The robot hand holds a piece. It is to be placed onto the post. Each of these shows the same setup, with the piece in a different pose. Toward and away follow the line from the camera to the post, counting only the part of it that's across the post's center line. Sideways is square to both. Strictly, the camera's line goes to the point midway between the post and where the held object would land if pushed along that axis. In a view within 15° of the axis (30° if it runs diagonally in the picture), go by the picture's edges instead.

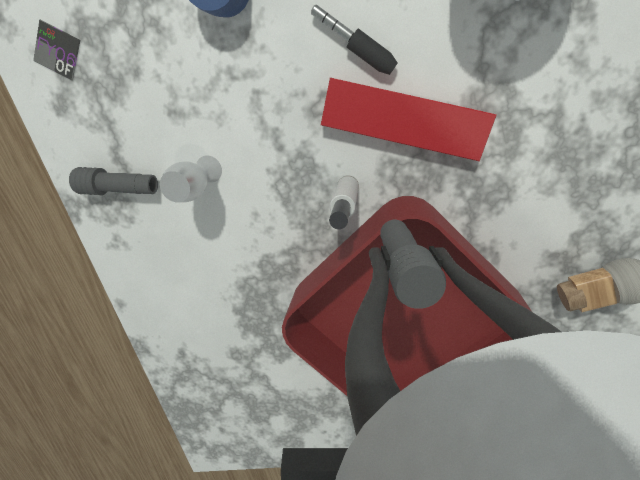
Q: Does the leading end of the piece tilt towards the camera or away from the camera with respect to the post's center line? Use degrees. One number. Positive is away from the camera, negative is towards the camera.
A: 0.4
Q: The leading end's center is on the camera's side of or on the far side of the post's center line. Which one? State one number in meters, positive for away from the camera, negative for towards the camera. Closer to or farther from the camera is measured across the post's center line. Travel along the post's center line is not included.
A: 0.0039
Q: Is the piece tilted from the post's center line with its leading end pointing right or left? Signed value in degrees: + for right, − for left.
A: -7.7
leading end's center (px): (393, 232)
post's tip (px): (338, 220)
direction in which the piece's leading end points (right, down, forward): [0.00, -0.37, 0.93]

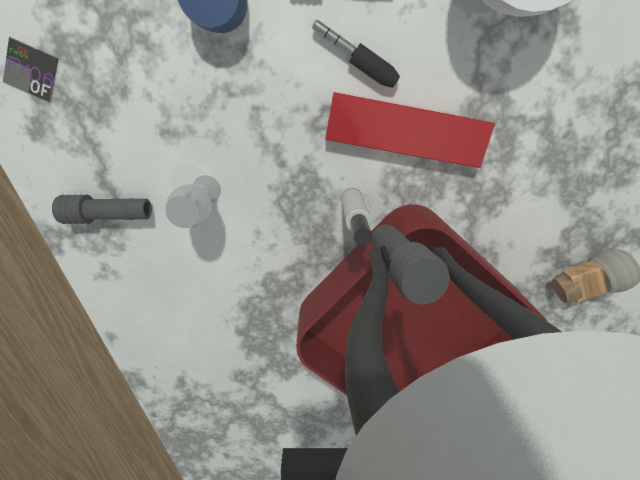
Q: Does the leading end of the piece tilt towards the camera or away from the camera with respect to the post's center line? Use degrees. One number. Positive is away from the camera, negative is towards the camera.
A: 2.7
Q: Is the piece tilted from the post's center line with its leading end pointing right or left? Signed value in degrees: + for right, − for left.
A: -7.2
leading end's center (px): (384, 237)
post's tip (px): (362, 236)
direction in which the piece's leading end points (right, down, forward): [-0.10, -0.29, 0.95]

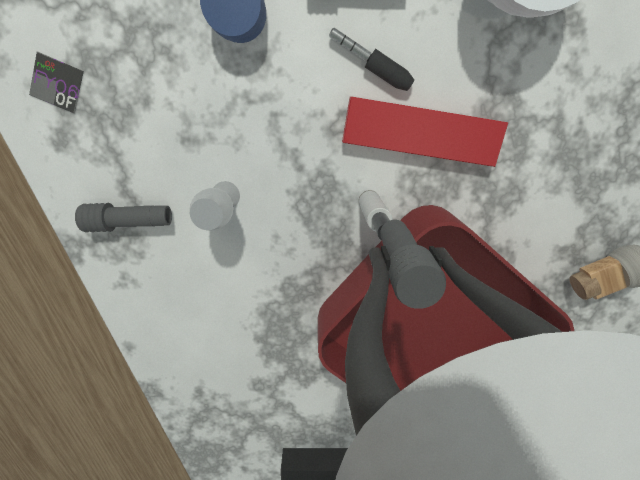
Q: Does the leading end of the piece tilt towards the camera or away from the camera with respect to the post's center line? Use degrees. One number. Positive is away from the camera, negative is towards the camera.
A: -2.2
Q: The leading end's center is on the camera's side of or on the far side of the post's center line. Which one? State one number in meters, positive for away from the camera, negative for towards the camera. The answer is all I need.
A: -0.0003
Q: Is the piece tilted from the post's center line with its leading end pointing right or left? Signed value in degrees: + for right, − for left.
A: 1.9
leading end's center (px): (393, 232)
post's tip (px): (386, 232)
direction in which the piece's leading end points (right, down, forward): [0.00, -0.37, 0.93]

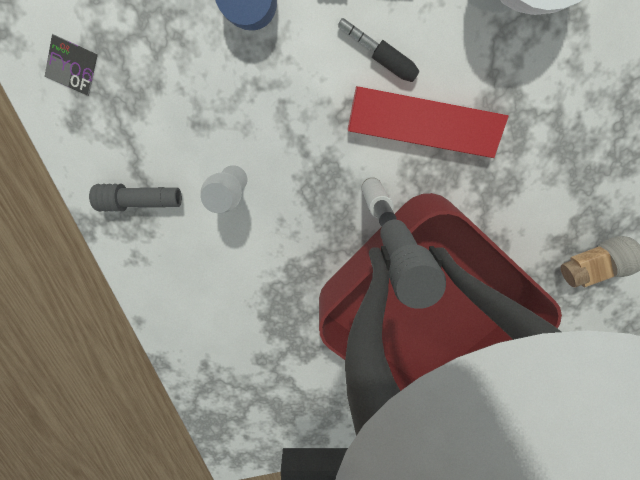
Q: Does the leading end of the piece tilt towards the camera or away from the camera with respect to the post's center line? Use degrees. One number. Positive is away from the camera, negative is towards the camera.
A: 0.0
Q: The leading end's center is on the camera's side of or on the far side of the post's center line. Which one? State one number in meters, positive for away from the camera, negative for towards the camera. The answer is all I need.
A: 0.0000
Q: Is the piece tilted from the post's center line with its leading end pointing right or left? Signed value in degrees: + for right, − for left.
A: 0.0
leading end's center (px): (393, 232)
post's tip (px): (387, 220)
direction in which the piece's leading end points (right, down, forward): [0.00, -0.37, 0.93]

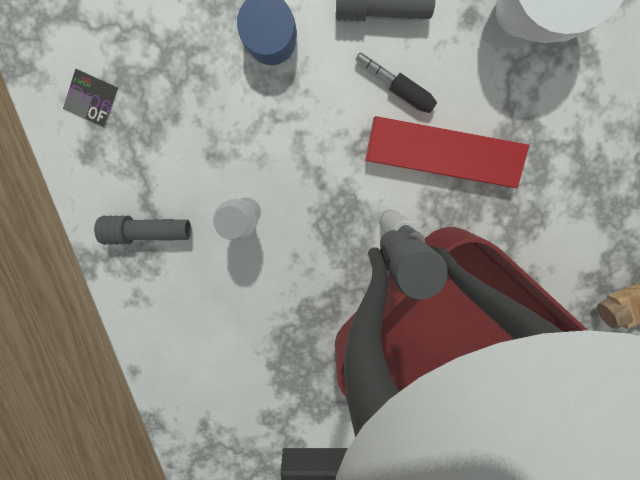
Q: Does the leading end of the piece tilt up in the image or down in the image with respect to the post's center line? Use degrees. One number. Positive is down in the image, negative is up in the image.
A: 0.0
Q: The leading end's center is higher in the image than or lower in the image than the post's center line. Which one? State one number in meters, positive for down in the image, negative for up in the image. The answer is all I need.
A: 0.0009
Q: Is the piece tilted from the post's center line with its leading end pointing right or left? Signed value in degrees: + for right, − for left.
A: 0.0
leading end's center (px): (393, 243)
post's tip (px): (415, 241)
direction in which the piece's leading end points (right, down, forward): [0.00, -0.20, 0.98]

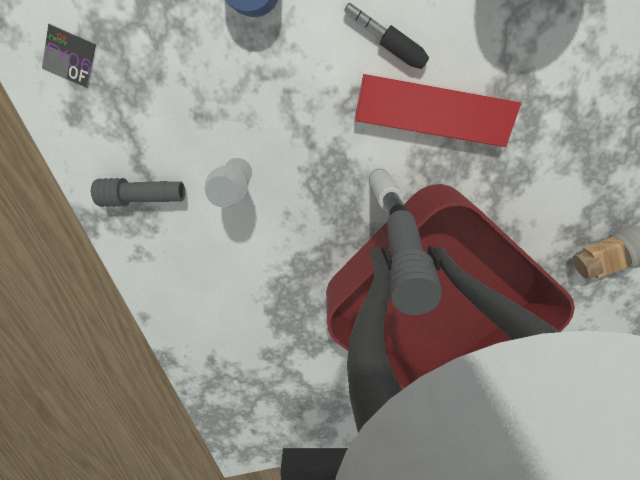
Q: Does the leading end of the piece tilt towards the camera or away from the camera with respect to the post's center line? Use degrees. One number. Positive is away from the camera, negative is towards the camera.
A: -5.2
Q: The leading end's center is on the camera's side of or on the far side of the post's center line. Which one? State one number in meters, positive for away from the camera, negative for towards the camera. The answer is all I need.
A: -0.0008
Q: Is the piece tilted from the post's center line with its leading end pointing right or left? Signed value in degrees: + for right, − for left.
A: 8.1
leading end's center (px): (400, 222)
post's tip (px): (398, 212)
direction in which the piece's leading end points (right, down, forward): [0.08, -0.53, 0.85]

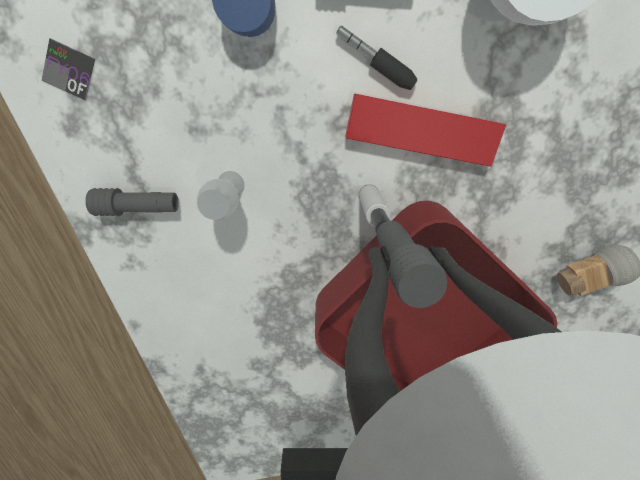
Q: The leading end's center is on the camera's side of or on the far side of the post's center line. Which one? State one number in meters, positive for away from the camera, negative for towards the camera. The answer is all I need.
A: -0.0038
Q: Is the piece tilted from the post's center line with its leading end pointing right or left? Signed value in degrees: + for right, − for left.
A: -2.7
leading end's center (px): (389, 233)
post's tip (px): (384, 229)
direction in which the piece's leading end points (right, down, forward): [-0.04, -0.36, 0.93]
